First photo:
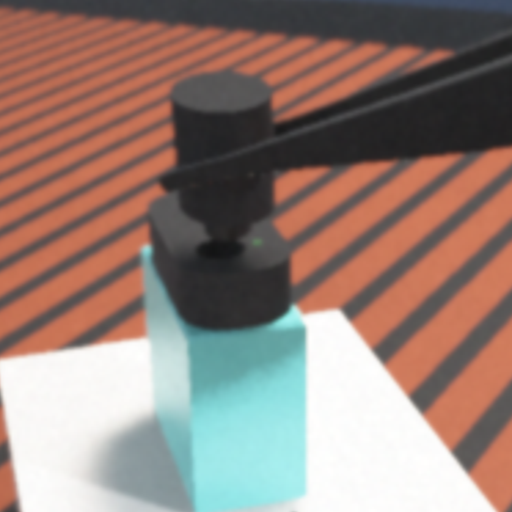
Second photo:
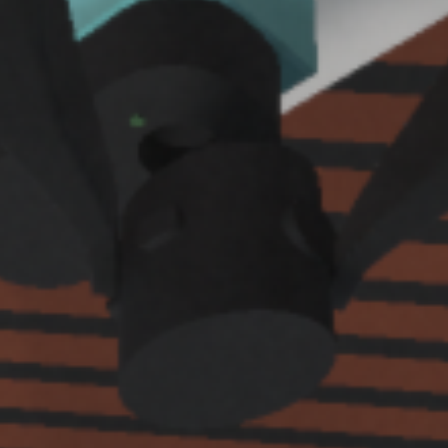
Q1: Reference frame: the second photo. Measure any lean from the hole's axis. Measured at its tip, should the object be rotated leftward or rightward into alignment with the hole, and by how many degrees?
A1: Rightward, 2°

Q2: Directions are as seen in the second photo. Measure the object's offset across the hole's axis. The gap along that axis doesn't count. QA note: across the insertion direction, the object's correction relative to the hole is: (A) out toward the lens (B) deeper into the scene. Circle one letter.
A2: B

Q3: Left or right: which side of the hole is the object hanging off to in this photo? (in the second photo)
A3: right
